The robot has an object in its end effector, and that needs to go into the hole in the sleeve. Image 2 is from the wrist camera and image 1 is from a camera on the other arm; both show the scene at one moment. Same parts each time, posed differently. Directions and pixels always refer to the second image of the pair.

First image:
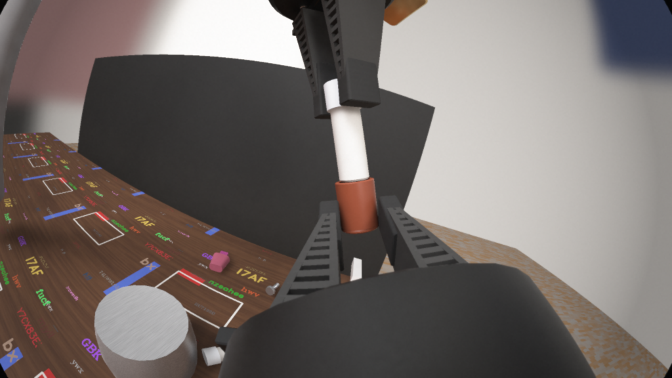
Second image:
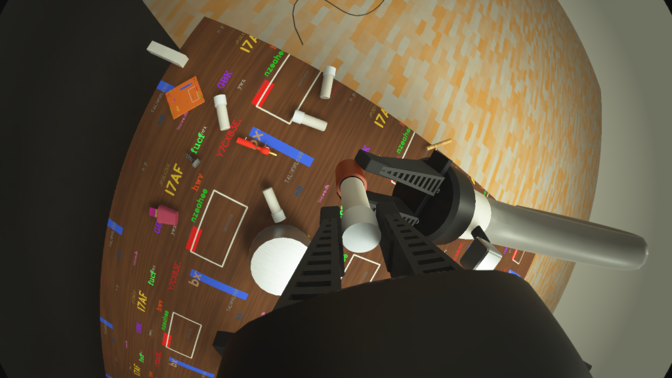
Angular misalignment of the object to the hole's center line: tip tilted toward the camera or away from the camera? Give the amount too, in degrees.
0 deg
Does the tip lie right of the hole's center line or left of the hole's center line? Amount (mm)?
0 mm
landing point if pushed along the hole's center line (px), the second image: [351, 187]
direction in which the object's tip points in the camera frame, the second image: [-0.03, -0.47, 0.88]

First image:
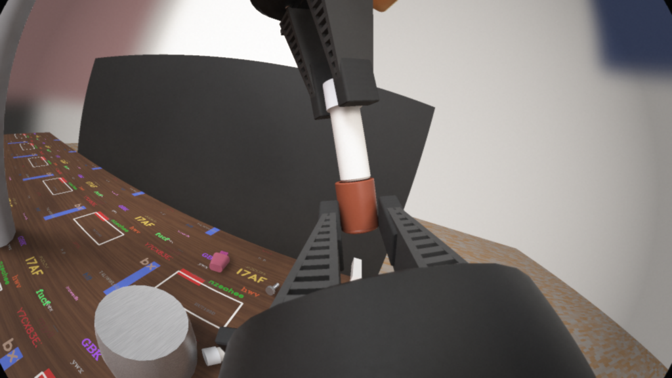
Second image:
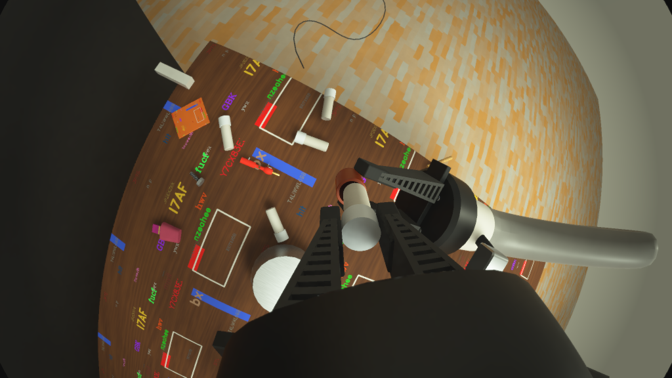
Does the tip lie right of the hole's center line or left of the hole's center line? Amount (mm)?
2 mm right
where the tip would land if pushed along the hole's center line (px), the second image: [354, 193]
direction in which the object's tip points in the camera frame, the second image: [0.02, -0.35, 0.94]

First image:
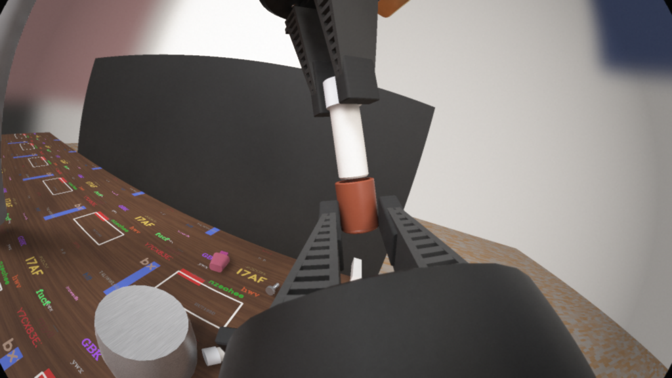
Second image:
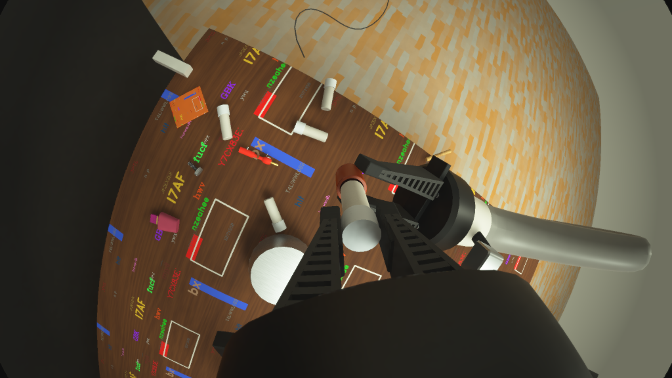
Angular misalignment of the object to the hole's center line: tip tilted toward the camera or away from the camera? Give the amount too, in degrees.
0 deg
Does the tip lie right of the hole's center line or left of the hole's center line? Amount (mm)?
0 mm
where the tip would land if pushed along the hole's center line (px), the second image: [351, 189]
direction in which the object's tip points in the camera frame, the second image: [-0.03, -0.41, 0.91]

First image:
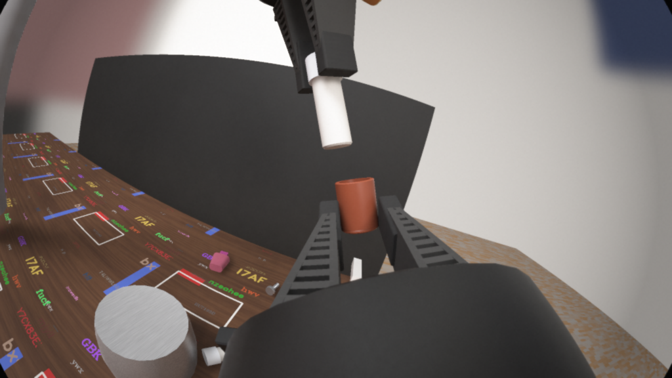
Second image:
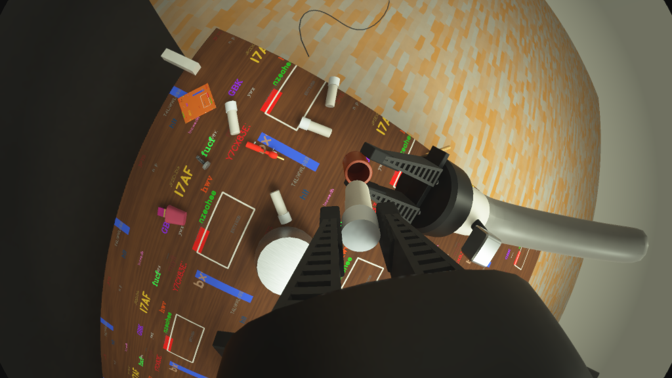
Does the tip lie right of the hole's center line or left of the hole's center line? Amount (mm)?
5 mm left
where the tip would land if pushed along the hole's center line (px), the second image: [354, 180]
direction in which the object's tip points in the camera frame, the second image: [0.05, -0.41, 0.91]
